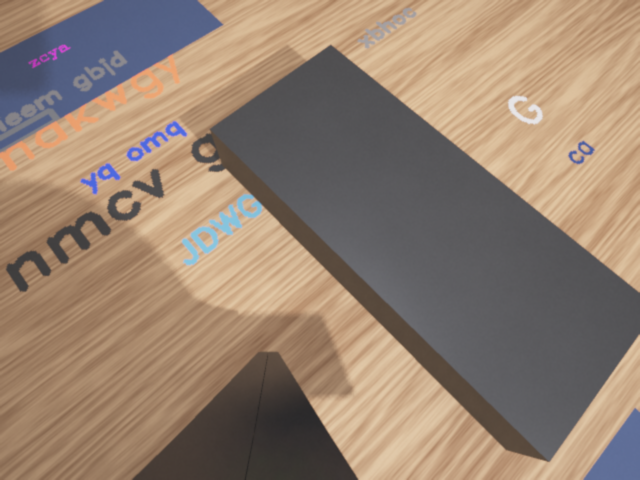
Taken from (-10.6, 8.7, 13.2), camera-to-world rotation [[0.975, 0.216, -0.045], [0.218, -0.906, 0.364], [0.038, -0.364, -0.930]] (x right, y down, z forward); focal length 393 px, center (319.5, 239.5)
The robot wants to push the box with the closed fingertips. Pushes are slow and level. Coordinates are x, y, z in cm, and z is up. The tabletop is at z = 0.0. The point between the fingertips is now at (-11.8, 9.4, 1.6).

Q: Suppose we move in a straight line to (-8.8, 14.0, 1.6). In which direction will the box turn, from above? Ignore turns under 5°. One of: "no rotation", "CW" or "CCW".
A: no rotation
